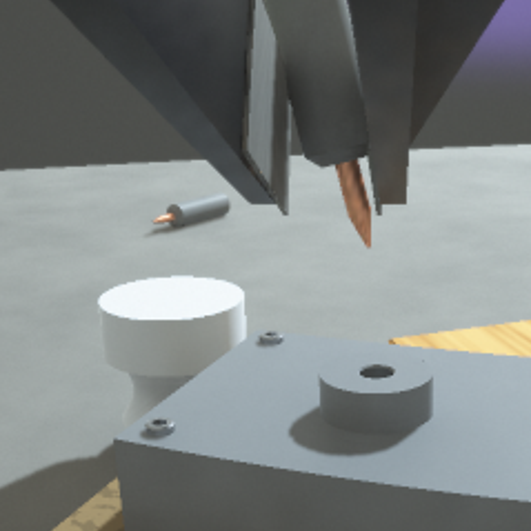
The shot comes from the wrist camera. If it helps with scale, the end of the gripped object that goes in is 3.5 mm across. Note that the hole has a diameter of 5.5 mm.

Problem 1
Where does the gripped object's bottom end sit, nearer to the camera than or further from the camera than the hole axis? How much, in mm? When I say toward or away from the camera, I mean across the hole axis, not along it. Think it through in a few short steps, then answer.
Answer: Leading end at (368, 247), hole at (376, 371)
Gap along the axis ≈ 23.3 mm
Pushed straight in, it lands at (370, 393)
Its miss has a component of 22.2 px nearer to the camera
Scale that way ≈ 2.37 px/mm
Offset = 22.2 / 2.37 = 9.4 mm
Answer: 9.4 mm nearer
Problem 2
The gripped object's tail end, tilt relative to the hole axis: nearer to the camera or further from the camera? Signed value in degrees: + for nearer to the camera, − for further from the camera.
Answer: -7
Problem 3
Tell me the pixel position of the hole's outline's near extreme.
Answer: (376, 377)
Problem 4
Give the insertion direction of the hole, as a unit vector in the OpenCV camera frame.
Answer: [-0.01, 0.98, 0.19]
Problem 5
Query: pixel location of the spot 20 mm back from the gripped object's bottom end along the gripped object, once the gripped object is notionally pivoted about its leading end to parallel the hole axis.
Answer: (368, 112)
